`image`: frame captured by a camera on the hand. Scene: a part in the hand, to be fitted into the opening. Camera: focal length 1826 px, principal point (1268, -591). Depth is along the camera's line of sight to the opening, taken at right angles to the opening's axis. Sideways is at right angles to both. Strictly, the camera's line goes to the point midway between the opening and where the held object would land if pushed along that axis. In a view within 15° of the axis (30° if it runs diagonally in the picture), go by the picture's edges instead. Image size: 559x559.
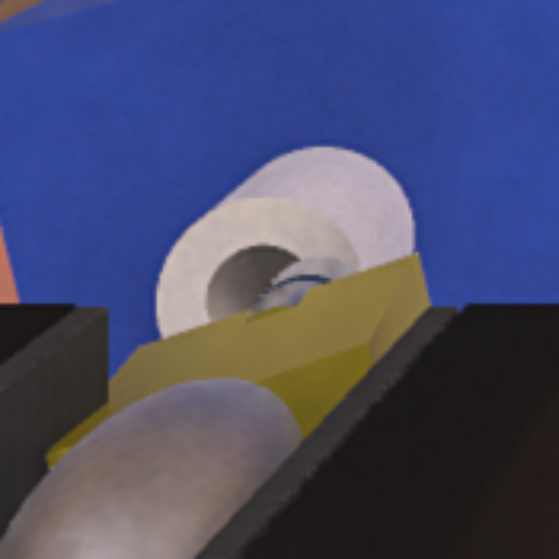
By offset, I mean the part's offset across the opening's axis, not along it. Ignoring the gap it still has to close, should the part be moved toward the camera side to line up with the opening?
No
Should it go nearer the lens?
No
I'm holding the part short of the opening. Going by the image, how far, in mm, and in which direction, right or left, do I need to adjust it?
3.1 mm, left
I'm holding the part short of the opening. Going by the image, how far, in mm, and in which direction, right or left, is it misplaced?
3.1 mm, right
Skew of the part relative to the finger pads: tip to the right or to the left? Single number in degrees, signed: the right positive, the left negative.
-14.9
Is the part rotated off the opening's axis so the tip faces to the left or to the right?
left
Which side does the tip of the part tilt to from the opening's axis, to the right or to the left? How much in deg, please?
4.1 degrees left
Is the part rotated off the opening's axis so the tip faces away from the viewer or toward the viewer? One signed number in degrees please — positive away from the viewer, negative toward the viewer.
9.1
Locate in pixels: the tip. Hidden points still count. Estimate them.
(318, 301)
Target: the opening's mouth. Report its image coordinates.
(260, 297)
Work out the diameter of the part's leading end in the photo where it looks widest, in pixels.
92
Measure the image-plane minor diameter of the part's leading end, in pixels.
79
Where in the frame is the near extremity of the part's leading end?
(349, 268)
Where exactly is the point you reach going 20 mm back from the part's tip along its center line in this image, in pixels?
(238, 423)
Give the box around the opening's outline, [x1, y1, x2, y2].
[206, 245, 314, 350]
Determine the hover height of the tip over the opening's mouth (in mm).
1.1
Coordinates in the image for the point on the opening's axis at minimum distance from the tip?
(253, 304)
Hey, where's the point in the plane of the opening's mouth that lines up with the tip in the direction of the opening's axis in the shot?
(324, 294)
